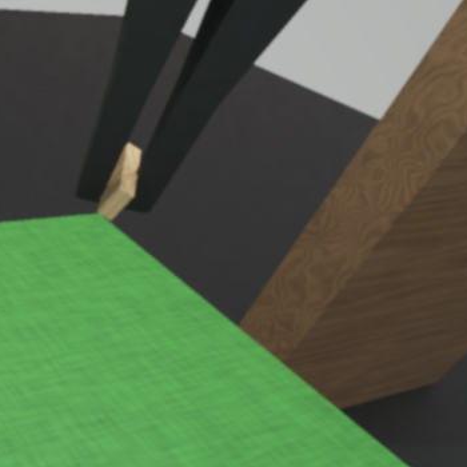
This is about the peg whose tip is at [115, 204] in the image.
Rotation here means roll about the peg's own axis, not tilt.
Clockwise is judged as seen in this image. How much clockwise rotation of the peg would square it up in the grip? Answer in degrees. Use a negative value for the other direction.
-18
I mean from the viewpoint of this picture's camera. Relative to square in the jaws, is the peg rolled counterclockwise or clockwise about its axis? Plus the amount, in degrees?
18° clockwise
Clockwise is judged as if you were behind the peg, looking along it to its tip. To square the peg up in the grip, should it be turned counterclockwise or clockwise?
Clockwise
